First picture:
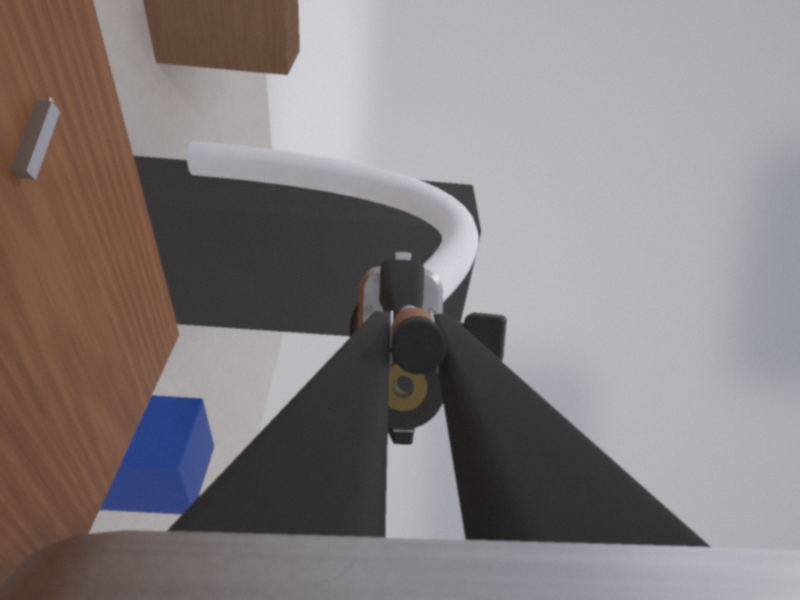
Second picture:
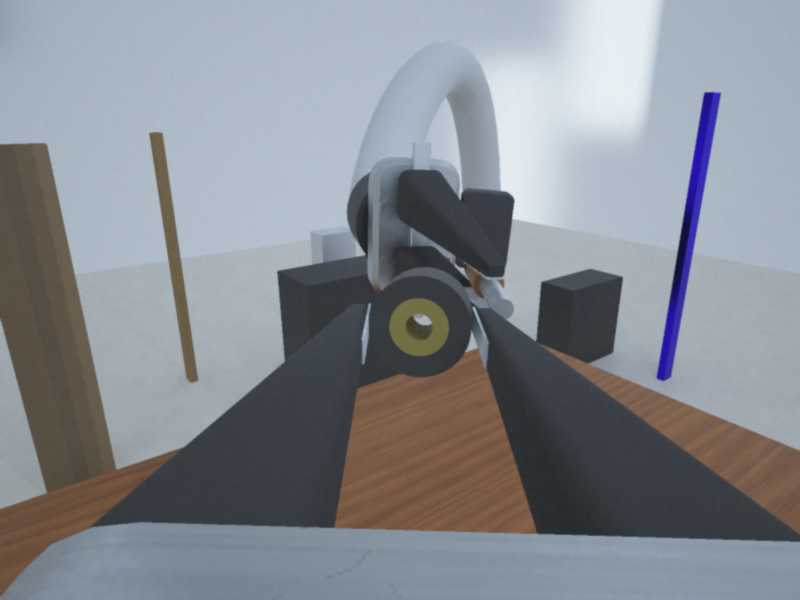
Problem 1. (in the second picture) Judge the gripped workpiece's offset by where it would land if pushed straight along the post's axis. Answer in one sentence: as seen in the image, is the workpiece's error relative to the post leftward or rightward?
Its error is leftward.
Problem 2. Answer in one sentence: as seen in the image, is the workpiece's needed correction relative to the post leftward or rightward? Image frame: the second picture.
Its needed correction is rightward.
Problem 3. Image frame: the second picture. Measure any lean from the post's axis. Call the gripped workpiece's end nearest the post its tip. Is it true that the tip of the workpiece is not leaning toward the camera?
Yes
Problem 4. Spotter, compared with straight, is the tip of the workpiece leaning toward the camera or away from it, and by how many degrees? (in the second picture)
Away from the camera, 9°
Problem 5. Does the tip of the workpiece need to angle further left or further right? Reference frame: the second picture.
Further left
